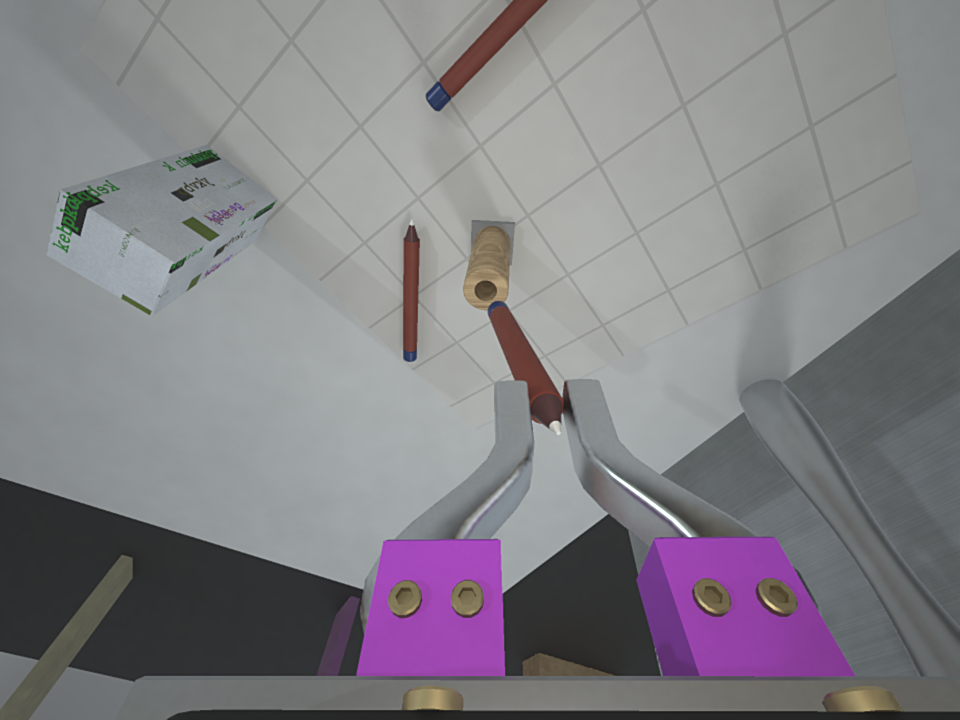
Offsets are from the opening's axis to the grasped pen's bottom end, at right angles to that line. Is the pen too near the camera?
No

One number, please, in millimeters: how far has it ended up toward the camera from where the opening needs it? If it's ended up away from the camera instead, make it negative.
-2 mm

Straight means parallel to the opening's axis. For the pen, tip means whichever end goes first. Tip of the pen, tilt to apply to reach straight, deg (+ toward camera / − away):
15°

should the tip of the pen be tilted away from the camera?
no

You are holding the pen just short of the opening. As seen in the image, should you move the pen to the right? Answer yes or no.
No

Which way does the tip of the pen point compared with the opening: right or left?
Left

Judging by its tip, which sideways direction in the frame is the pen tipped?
Left
